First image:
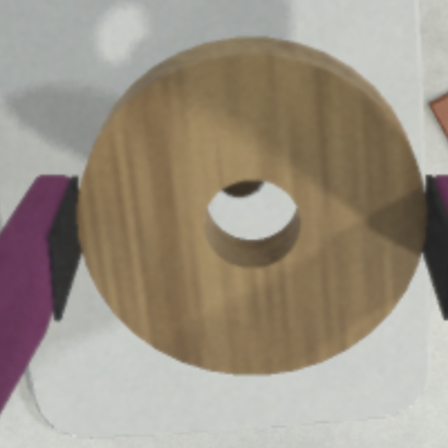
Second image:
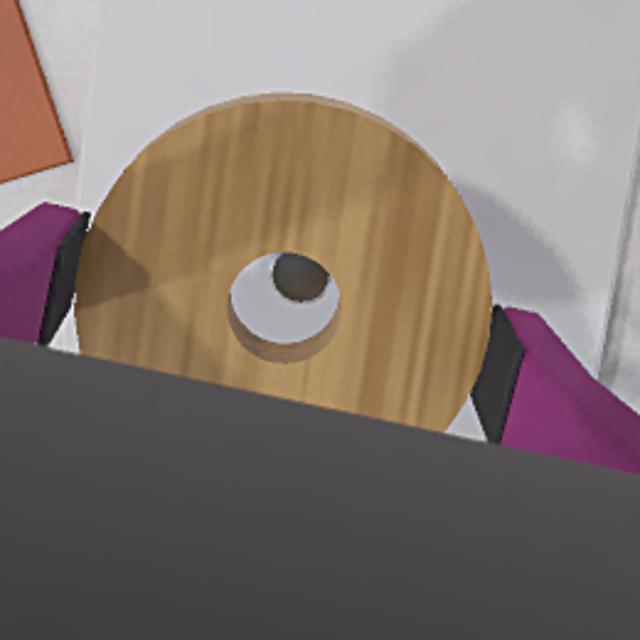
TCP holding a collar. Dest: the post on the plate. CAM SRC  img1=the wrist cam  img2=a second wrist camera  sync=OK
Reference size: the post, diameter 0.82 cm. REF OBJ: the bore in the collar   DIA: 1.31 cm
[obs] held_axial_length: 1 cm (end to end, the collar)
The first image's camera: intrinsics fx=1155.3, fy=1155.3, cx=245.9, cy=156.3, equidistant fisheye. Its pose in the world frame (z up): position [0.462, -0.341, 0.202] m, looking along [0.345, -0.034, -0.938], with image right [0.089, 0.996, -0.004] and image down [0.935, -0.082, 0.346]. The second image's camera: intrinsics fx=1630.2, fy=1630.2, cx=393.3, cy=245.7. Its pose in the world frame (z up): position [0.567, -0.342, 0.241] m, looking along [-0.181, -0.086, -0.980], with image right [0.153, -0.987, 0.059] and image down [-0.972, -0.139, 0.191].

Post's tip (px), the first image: (239, 175)
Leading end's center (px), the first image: (252, 198)
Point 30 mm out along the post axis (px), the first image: (237, 260)
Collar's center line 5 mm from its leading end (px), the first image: (252, 211)
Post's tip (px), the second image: (300, 274)
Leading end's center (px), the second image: (285, 290)
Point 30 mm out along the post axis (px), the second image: (301, 332)
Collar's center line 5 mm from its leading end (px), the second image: (284, 299)
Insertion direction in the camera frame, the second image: [-0.06, -0.19, 0.98]
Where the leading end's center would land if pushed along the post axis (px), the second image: (285, 273)
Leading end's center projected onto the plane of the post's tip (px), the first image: (251, 173)

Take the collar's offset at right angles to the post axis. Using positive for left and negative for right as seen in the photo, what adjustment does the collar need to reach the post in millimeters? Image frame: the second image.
-2 mm

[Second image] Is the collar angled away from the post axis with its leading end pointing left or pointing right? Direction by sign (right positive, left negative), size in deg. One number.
0

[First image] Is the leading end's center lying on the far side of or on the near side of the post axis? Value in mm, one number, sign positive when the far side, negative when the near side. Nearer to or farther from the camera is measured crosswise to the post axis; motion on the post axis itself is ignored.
0
